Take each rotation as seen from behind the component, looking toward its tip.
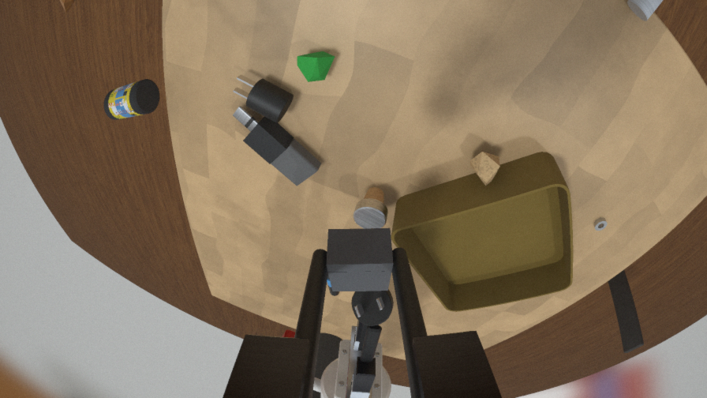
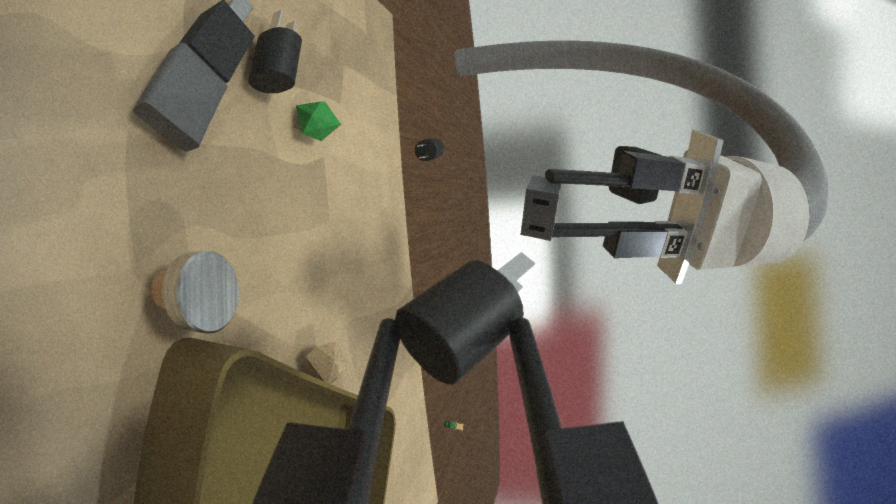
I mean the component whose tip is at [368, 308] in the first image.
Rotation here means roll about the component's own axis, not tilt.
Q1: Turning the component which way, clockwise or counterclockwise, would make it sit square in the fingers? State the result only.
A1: Counterclockwise

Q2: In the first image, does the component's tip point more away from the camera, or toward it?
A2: Toward
